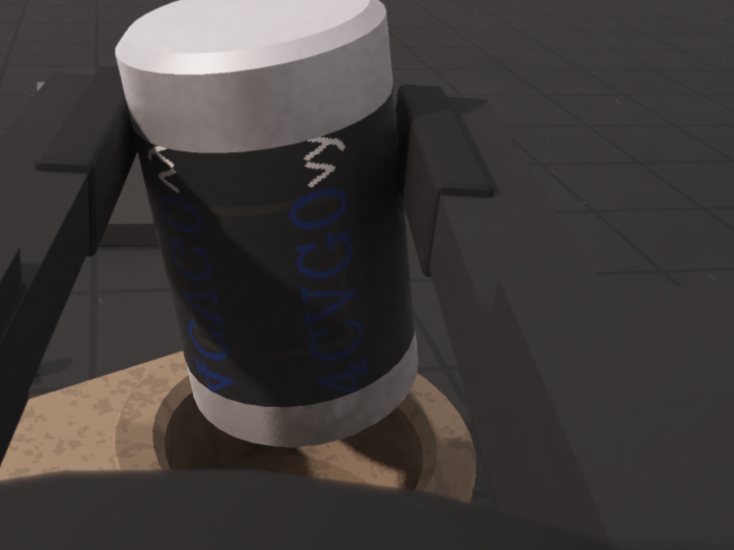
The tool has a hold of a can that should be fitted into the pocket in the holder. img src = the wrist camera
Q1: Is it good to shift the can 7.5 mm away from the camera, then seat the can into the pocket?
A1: No. That move goes the wrong way. Tilt the can's upper end 11° right and 3° away from the camera, pivoting on its lower end. Move the can 7.5 mm towards the camera. Then slide it straight in.
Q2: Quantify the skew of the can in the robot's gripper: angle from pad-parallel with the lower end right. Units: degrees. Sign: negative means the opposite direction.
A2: 12
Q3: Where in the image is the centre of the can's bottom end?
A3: (305, 376)
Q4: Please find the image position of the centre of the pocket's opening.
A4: (294, 430)
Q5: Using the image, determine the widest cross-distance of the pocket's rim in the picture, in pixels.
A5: 260 px
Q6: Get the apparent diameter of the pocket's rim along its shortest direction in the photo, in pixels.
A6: 170 px
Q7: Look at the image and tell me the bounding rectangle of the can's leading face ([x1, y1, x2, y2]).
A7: [206, 318, 406, 446]
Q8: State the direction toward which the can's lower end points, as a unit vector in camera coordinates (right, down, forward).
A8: [0.14, 0.89, 0.43]
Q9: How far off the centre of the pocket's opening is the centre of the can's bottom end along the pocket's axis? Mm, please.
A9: 5.8 mm
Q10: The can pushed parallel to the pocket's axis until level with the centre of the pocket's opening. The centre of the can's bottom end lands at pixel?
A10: (303, 403)
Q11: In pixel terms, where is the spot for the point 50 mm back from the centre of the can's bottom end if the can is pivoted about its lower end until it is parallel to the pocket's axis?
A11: (329, 100)
